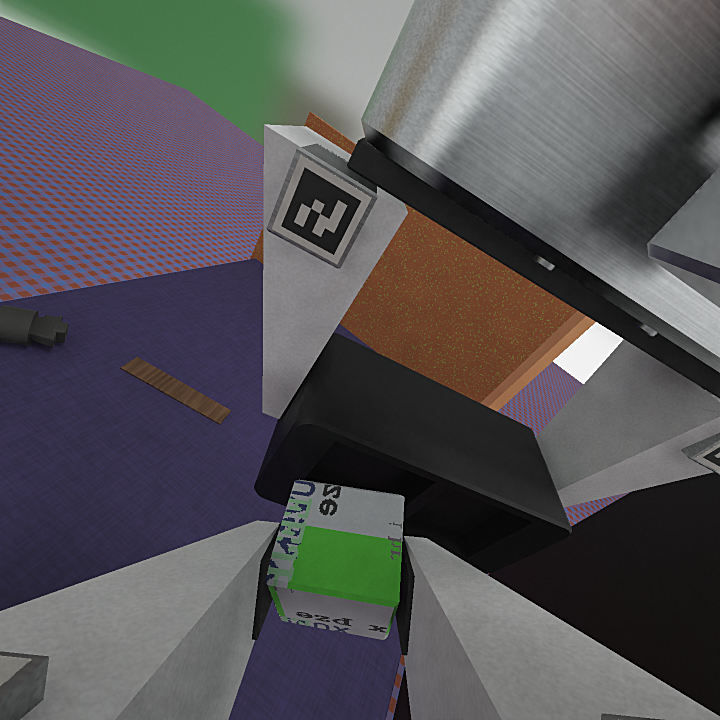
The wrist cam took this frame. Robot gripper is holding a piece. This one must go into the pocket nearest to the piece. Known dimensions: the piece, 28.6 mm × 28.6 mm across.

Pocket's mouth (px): [359, 489]
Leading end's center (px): [348, 512]
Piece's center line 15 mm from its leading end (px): [338, 569]
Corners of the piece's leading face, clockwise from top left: [299, 479], [400, 495], [391, 539], [306, 526]
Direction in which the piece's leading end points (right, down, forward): [0.14, -0.63, 0.76]
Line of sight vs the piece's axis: 63.9°
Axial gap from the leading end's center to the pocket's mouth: 8.9 mm
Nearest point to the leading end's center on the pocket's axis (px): [357, 516]
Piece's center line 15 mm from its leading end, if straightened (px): [342, 568]
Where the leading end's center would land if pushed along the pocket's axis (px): [351, 484]
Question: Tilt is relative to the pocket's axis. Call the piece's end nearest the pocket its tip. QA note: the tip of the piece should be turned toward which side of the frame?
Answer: Left
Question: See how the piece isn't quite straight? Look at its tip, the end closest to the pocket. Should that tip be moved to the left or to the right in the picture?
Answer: Left
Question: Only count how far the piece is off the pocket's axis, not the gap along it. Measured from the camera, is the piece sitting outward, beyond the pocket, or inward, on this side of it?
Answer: Inward
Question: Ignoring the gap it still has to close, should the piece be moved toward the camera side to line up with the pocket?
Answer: No
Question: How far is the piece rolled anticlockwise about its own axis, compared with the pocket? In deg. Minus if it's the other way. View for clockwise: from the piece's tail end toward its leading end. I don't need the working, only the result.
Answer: 26.2
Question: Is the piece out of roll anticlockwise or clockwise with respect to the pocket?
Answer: Anticlockwise
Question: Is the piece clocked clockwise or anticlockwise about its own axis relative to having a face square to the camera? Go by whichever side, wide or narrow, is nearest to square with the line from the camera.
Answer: Anticlockwise
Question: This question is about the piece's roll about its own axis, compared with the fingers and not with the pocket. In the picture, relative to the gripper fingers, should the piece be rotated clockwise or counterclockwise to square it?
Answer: It should be rotated clockwise.
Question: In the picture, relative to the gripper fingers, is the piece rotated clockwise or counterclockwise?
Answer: It's rotated counterclockwise.
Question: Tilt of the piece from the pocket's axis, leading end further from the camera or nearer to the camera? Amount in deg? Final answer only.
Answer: 2.3° nearer
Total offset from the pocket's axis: 3.3 mm
